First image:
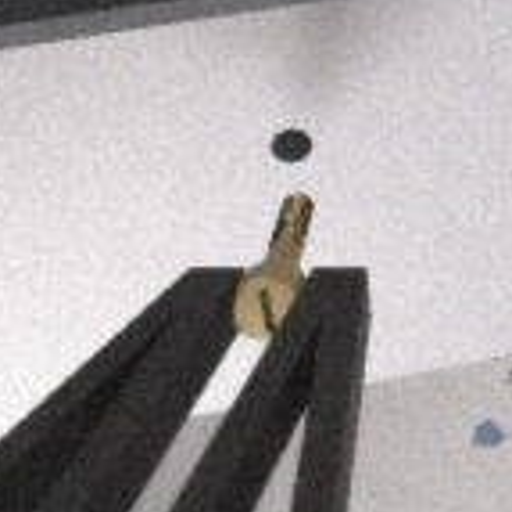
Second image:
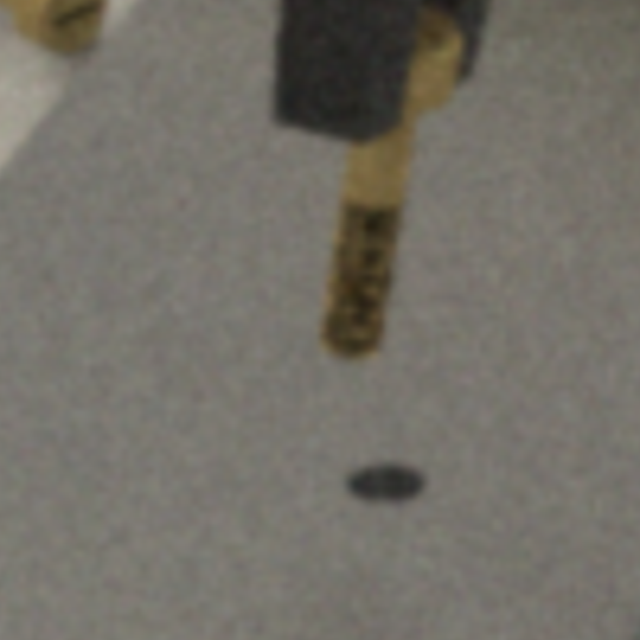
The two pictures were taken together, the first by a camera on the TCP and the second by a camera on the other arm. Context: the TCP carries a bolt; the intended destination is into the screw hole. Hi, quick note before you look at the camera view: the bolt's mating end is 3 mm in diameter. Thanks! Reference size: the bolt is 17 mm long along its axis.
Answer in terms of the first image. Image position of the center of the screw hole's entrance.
(291, 146)

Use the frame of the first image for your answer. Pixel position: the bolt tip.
(298, 207)

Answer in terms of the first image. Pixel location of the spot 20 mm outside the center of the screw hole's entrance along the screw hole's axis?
(259, 290)

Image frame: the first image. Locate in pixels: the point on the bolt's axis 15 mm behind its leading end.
(271, 298)

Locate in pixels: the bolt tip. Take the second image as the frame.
(349, 345)

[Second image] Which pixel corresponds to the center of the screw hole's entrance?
(385, 484)

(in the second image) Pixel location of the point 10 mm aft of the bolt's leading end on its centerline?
(379, 157)

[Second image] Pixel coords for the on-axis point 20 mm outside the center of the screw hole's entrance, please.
(383, 97)

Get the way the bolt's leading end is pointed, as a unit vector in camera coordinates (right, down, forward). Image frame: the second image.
[-0.17, 0.86, 0.48]

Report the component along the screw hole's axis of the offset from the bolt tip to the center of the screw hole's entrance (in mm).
7.8 mm

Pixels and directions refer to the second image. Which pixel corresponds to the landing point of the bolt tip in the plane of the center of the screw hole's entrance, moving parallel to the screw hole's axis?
(350, 493)

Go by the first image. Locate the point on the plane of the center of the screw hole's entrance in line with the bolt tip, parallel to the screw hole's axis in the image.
(308, 155)

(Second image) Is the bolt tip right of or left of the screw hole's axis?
Left

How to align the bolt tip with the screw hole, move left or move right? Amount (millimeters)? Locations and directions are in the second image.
Right, 1.6 mm

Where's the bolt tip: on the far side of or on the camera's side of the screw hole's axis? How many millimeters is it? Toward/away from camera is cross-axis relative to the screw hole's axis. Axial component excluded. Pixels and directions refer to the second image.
Camera's side, 0.9 mm

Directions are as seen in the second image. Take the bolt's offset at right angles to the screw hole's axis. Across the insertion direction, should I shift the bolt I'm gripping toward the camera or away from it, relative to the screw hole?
I should shift it away from the camera.

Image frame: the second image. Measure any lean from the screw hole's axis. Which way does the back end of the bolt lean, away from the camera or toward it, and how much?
Toward the camera, 3 degrees.

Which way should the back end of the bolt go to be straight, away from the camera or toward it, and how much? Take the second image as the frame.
Away from the camera, 3 degrees.

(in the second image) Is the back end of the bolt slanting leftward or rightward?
It slants rightward.
